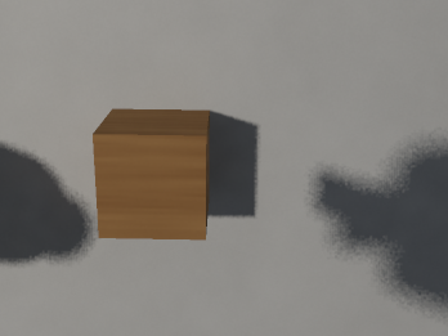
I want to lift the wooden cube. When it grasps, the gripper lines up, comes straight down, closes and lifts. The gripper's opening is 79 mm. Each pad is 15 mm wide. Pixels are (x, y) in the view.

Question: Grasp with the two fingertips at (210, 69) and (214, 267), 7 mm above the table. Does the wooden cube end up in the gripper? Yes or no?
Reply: Yes
